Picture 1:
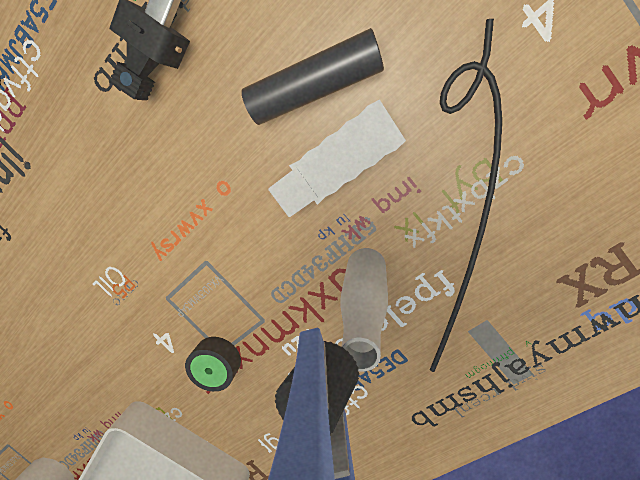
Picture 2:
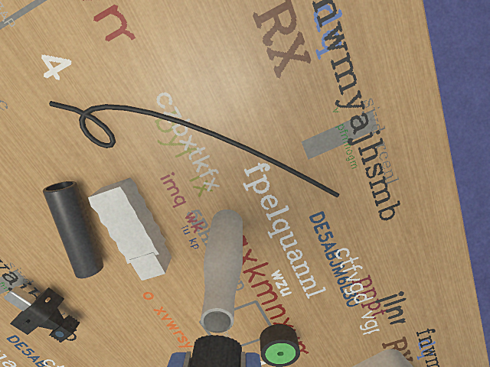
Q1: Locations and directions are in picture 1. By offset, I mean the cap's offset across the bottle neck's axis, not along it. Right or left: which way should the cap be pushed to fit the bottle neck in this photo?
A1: It should be pushed to the right.

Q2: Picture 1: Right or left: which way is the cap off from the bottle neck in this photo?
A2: It's off to the left.

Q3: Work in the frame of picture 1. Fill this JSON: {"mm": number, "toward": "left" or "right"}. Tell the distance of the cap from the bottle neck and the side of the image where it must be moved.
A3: {"mm": 11, "toward": "right"}

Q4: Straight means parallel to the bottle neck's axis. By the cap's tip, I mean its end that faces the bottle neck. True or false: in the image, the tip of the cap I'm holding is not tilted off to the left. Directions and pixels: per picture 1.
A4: True

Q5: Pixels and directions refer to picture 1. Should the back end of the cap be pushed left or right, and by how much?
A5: Right, 15.4°

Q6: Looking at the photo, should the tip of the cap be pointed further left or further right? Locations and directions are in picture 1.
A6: It should be pointed further left.

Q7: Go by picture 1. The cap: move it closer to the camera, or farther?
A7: Closer

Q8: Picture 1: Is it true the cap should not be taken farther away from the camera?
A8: Yes

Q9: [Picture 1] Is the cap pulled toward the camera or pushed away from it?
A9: pushed
